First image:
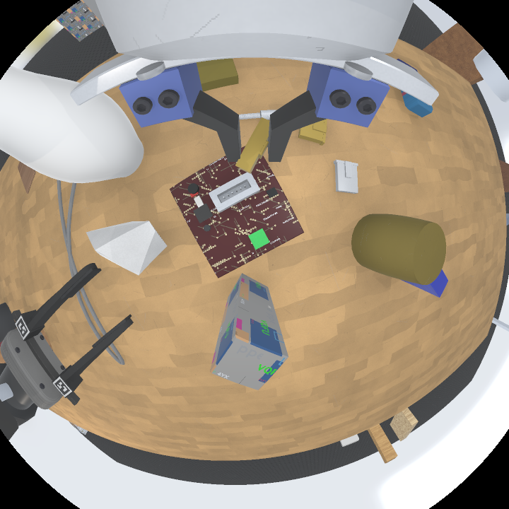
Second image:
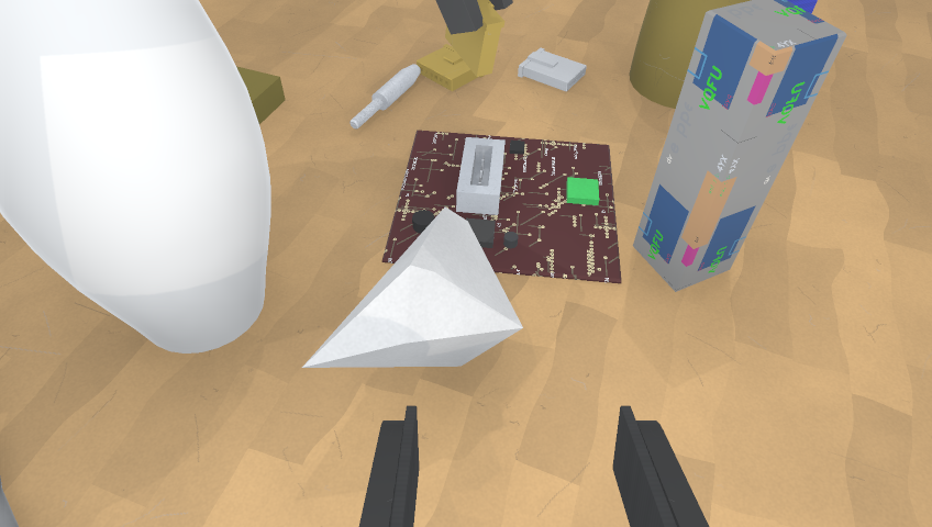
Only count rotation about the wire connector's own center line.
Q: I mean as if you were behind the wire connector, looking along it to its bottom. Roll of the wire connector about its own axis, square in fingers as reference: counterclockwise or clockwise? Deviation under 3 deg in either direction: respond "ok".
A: Clockwise

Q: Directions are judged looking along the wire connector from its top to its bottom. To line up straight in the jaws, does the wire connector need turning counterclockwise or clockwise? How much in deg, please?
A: Counterclockwise, 27 deg

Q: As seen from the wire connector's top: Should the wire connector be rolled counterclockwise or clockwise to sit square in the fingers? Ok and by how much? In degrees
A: Counterclockwise, 27 deg

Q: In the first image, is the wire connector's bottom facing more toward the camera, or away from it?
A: Away

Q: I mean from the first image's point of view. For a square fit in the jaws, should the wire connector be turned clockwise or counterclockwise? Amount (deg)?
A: Counterclockwise, 27 deg
